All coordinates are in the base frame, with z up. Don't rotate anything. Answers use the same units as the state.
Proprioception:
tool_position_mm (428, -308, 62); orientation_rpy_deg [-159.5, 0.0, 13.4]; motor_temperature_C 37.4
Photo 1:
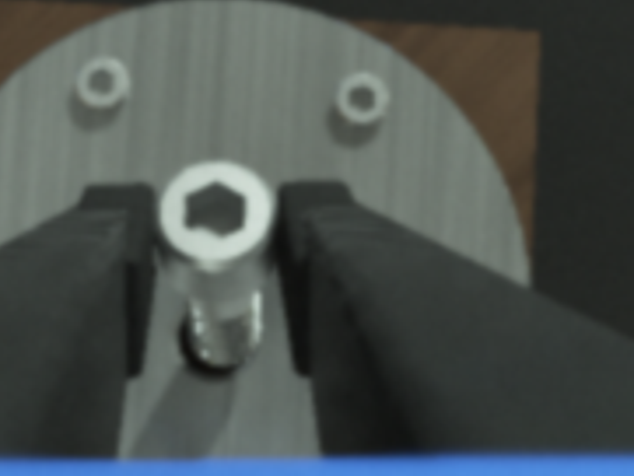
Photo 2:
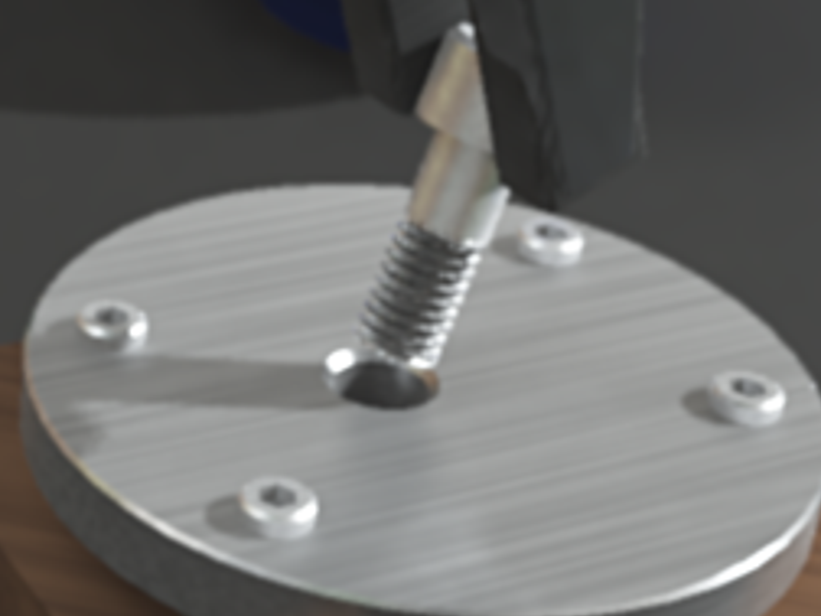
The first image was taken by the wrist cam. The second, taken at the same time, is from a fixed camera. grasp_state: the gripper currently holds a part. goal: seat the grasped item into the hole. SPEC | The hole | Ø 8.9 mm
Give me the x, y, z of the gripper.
(428, -308, 62)

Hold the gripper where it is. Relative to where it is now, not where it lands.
(0, 0, 0)
